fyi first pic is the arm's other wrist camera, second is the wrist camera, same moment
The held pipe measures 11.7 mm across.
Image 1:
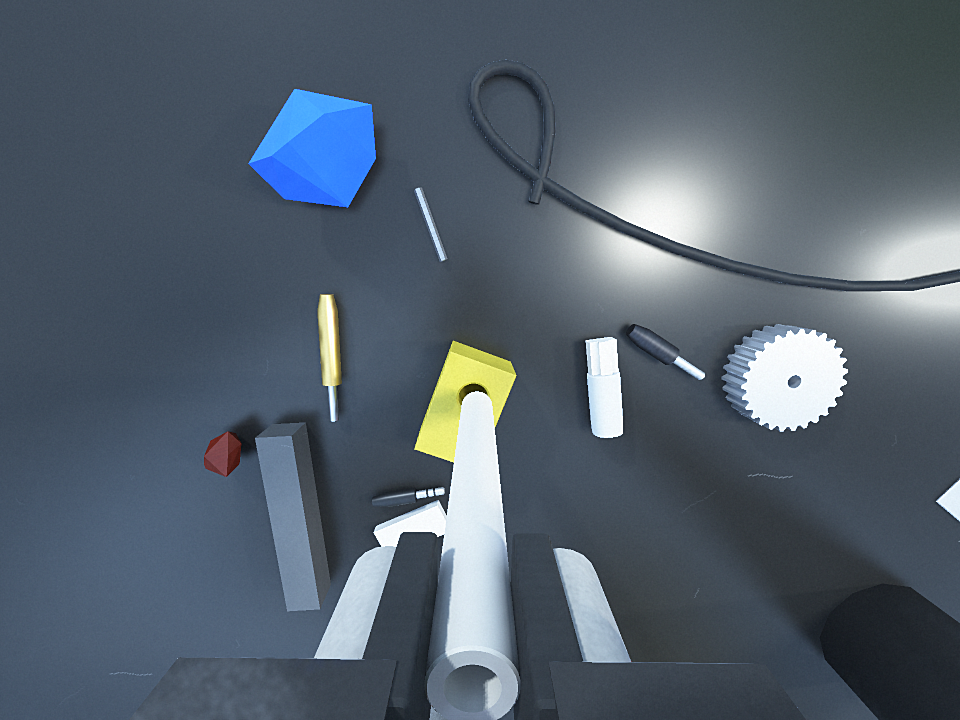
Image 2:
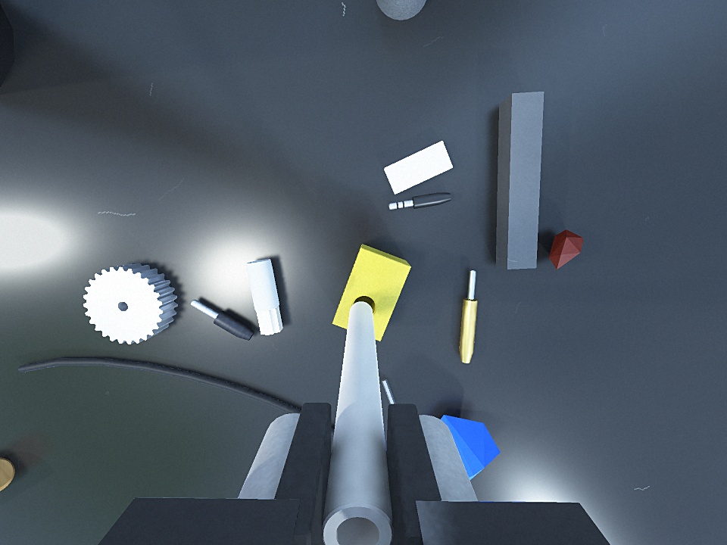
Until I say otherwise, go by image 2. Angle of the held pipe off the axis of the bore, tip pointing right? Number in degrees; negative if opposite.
-1
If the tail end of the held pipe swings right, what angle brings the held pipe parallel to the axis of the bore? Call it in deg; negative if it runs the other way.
-1
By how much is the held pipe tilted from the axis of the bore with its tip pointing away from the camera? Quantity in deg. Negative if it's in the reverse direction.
-1
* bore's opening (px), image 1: (473, 398)
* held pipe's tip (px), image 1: (476, 406)
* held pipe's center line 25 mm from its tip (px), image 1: (476, 430)
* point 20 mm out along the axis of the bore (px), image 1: (473, 416)
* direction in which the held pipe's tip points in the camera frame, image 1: [0.00, -0.20, 0.98]
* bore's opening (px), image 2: (364, 307)
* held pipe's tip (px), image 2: (361, 312)
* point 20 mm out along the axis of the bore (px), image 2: (363, 319)
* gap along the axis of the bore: 9.6 mm
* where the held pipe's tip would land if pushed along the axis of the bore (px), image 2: (361, 307)
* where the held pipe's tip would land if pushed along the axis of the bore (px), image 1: (476, 398)
